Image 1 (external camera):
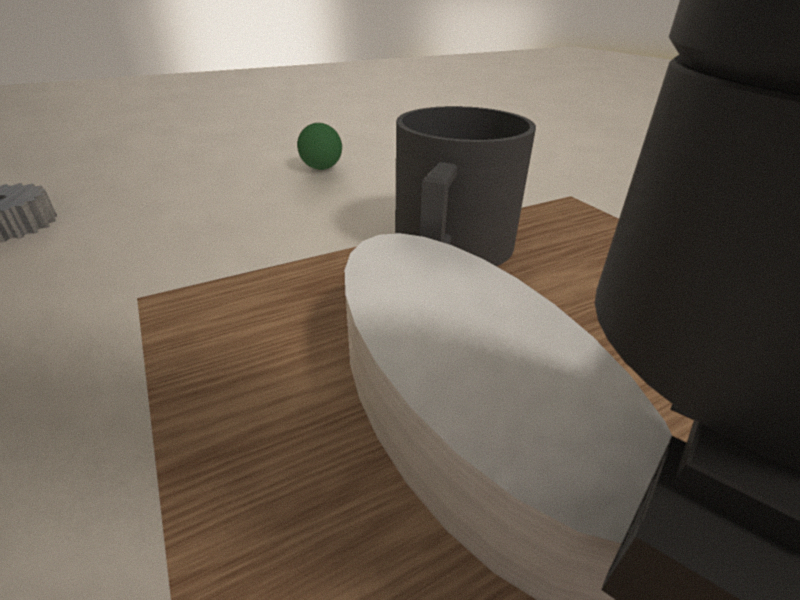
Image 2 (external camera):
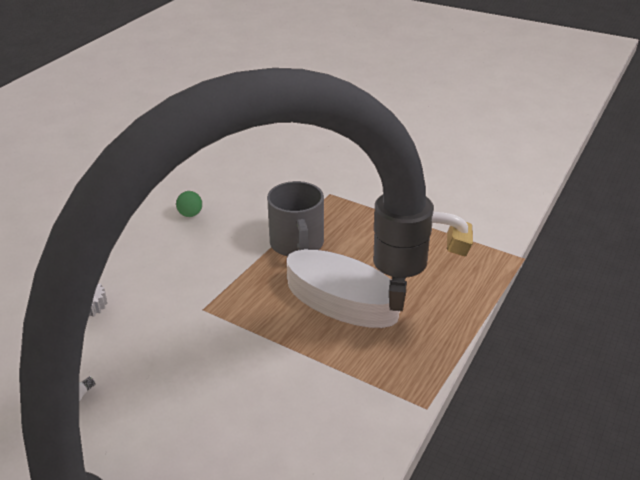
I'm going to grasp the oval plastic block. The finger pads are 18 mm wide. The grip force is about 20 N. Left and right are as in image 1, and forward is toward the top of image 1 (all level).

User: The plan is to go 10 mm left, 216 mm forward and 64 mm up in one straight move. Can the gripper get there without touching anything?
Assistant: Yes.
